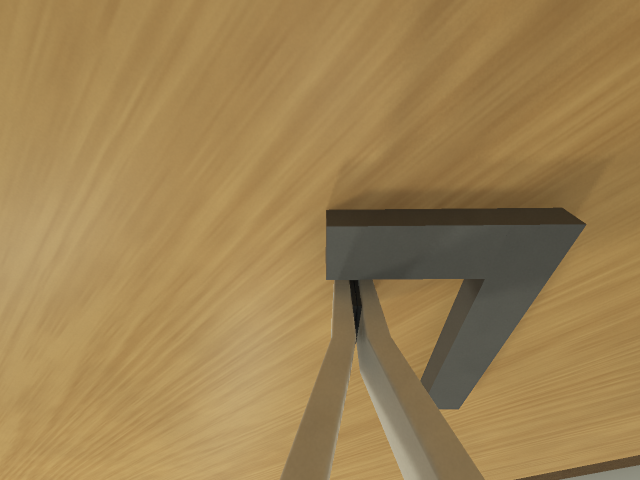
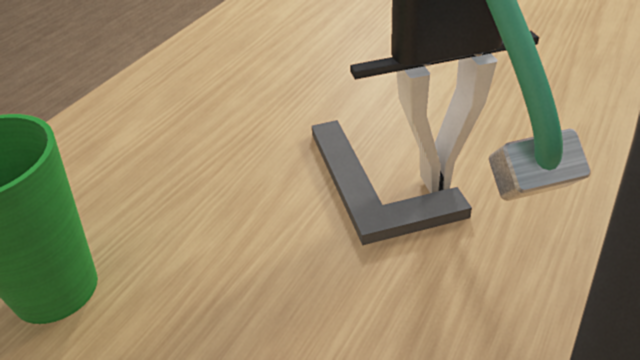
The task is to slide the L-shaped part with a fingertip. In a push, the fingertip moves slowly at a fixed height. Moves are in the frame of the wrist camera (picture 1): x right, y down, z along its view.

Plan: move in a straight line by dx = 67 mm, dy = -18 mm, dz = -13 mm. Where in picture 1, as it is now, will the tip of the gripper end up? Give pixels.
(536, 255)

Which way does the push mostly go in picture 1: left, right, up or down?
right

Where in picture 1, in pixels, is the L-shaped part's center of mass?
(456, 314)

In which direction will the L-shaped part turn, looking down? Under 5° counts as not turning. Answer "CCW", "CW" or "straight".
CW

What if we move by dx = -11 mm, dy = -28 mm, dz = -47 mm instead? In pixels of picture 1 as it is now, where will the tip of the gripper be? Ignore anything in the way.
(328, 223)
